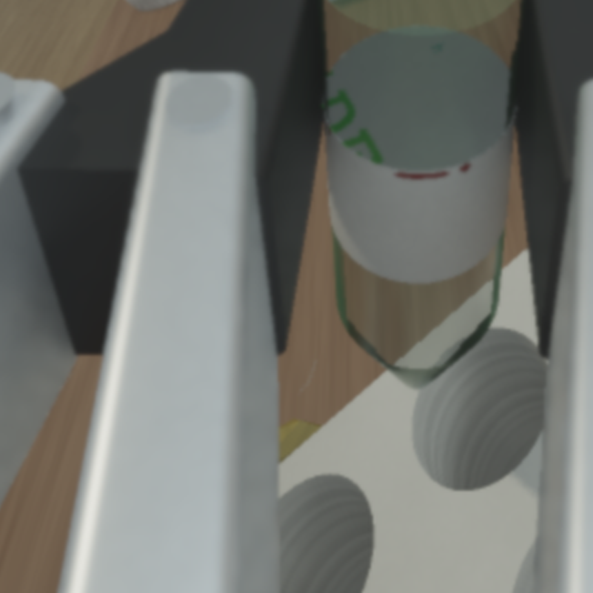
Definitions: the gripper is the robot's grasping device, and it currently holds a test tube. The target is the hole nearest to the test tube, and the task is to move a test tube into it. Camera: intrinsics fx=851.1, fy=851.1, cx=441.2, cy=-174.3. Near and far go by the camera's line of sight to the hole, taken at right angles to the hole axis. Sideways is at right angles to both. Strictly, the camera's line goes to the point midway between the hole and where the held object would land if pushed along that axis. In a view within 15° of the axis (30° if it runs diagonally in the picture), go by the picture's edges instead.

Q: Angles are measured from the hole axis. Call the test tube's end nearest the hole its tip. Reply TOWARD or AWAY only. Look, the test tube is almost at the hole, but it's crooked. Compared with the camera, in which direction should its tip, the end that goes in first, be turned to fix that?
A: TOWARD
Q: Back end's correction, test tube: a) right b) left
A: b
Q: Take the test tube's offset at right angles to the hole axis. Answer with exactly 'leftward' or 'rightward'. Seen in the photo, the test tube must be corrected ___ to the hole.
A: rightward
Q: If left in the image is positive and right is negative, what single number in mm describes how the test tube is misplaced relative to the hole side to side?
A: +3.7 mm
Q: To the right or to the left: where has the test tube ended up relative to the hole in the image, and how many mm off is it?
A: To the left, 3.7 mm
